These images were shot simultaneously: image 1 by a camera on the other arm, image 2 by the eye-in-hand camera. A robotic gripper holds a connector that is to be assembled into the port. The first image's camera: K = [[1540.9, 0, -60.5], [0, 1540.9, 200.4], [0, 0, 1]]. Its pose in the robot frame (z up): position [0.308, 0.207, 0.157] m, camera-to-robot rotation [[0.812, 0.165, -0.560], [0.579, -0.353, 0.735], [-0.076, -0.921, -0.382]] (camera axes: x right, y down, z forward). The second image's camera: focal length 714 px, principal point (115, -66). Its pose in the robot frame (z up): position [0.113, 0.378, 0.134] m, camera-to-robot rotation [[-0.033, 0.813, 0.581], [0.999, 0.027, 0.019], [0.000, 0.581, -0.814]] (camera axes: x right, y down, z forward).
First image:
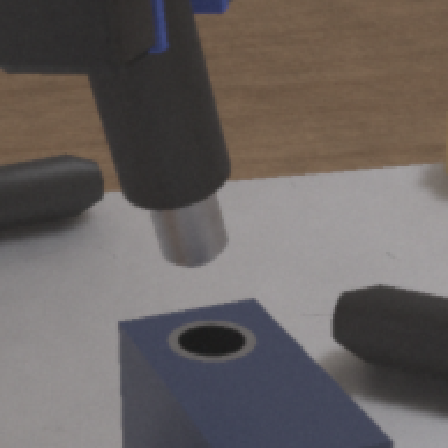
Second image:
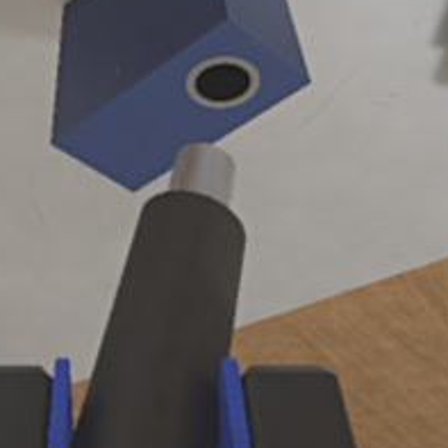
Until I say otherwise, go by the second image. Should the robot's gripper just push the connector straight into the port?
Not yet. Tilt the connector's back end 14.5° right and 8.3° farther from the camera, pivoting on its tip. Move the connector 5 mm right and 1 mm farther from the camera. Then slide it straight in.
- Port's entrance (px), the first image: (211, 340)
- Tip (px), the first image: (196, 252)
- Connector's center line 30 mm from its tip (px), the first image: (150, 84)
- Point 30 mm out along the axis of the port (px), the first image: (210, 161)
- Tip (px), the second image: (207, 159)
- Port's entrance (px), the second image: (222, 82)
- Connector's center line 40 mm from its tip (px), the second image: (152, 409)
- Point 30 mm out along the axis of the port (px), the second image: (246, 231)
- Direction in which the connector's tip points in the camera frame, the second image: [0.27, -0.48, 0.83]
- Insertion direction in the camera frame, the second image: [0.00, -0.58, 0.81]
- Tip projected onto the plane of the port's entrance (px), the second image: (197, 82)
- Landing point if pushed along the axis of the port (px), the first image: (197, 353)

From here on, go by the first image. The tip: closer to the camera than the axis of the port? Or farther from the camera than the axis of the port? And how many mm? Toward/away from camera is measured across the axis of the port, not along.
Closer, 4 mm

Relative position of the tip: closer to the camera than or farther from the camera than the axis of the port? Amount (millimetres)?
Closer, 4 mm

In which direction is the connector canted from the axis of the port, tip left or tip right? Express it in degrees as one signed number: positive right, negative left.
11.5
